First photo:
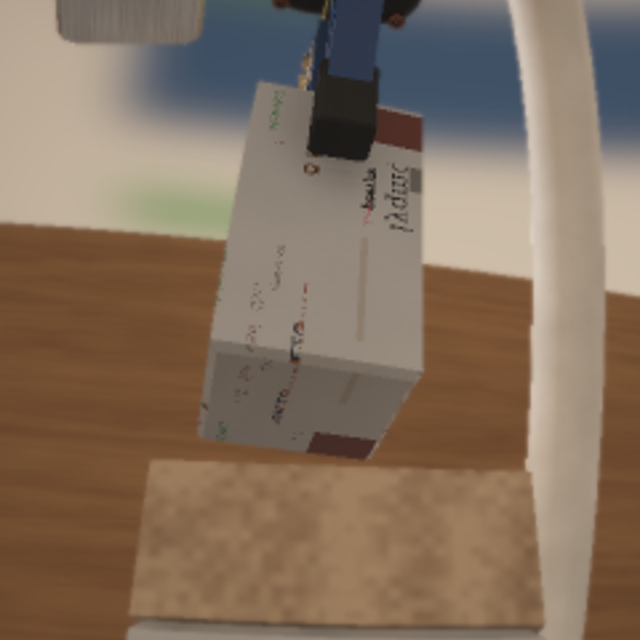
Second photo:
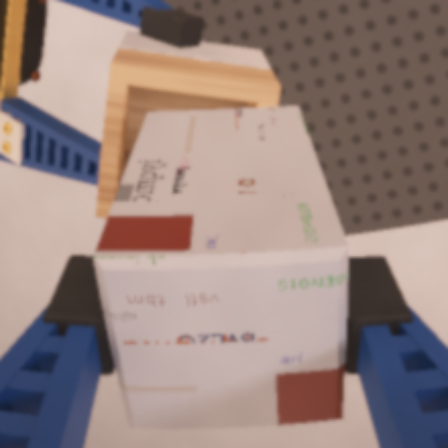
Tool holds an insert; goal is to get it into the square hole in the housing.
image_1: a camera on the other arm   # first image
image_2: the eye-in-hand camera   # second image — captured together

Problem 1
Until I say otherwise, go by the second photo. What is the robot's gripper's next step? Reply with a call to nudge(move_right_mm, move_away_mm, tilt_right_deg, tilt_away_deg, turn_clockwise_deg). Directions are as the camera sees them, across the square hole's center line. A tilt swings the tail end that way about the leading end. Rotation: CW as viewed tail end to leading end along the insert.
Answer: nudge(-9.3, 4.9, 4, 0, 12)
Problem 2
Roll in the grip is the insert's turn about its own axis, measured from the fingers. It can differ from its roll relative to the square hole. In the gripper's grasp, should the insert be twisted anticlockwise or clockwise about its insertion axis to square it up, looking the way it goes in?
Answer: Clockwise
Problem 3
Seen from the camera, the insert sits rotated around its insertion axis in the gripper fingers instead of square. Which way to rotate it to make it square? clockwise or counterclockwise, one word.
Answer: clockwise
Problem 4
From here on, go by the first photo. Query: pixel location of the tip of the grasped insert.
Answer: x=299, y=412
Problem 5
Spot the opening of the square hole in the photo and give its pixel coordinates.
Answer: x=338, y=541
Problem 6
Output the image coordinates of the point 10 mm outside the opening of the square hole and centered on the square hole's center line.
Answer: x=340, y=474
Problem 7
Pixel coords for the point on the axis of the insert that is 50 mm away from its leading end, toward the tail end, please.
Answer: x=320, y=180
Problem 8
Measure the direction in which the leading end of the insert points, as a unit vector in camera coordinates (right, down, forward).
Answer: [0.01, 0.89, -0.46]
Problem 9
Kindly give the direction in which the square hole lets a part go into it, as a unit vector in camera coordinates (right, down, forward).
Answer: [0.03, 0.86, -0.52]
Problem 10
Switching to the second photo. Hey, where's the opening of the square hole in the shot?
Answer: x=184, y=155
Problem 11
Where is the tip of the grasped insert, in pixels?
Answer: x=226, y=175
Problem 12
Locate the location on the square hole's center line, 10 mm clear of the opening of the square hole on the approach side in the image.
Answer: x=184, y=171
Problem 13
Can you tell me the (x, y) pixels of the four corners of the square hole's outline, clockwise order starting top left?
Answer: x=128, y=86, x=257, y=104, x=237, y=217, x=116, y=203
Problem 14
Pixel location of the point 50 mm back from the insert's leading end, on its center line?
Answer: x=227, y=318
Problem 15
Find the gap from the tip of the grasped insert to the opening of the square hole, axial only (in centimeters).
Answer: 2.49 cm
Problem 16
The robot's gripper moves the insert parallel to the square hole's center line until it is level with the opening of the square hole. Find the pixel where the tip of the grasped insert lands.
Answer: x=220, y=135
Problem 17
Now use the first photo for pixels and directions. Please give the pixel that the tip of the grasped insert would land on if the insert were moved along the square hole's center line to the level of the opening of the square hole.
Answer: x=290, y=562
